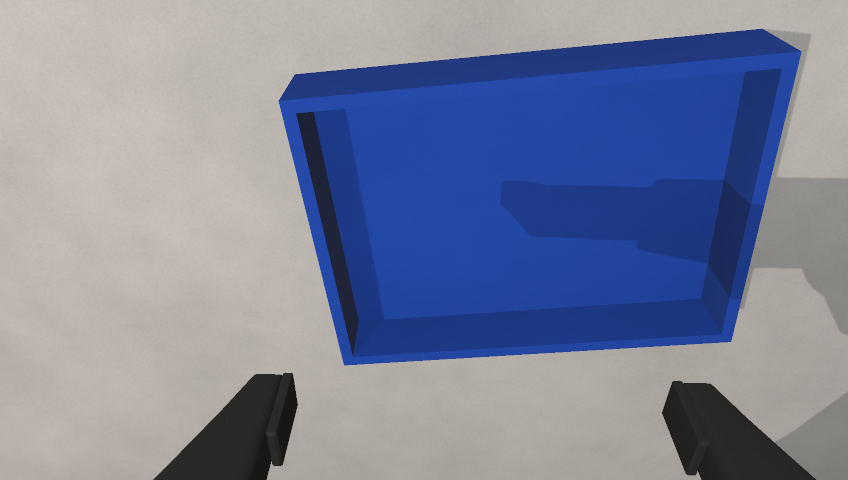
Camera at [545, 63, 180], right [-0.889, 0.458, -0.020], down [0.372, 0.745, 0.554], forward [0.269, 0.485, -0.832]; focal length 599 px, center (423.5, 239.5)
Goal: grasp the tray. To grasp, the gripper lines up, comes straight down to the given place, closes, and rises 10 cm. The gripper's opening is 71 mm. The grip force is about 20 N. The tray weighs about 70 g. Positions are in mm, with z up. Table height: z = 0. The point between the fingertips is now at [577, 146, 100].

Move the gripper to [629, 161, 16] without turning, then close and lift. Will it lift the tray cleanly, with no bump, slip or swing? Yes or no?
Yes

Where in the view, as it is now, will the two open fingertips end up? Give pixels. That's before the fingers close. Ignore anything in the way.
[244, 278] and [449, 282]

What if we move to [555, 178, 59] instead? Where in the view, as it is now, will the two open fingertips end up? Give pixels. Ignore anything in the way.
[466, 322] and [735, 328]

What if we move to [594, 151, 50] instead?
[293, 281] and [552, 286]

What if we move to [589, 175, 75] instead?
[340, 400] and [619, 406]

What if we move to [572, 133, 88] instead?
[294, 297] and [658, 304]
